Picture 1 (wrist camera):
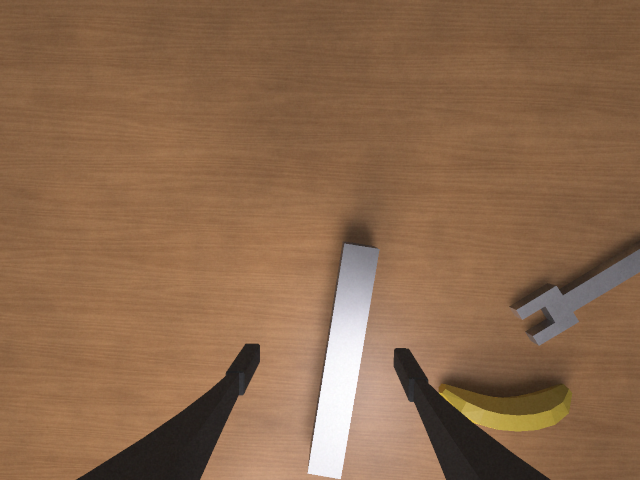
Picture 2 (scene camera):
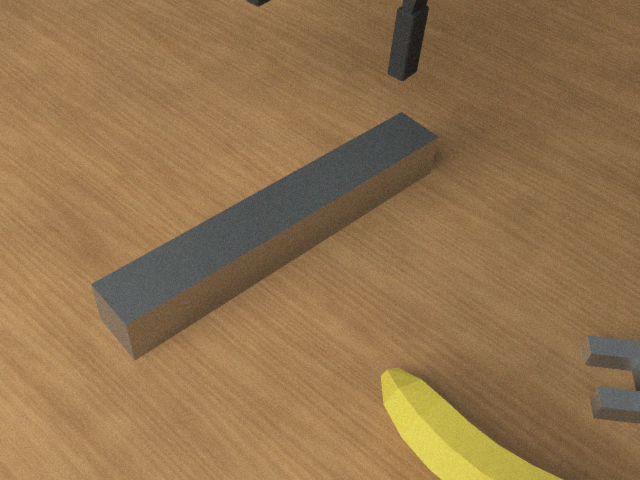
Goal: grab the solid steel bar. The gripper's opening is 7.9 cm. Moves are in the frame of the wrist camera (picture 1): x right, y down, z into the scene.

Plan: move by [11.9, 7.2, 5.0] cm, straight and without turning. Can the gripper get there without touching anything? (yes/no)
yes

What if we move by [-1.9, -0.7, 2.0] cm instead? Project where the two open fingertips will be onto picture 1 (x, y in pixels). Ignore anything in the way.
[237, 331] and [356, 334]

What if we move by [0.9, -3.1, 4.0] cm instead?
[283, 289] and [391, 292]

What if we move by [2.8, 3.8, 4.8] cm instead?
[309, 378] and [414, 382]

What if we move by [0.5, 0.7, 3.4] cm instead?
[276, 344] and [387, 348]
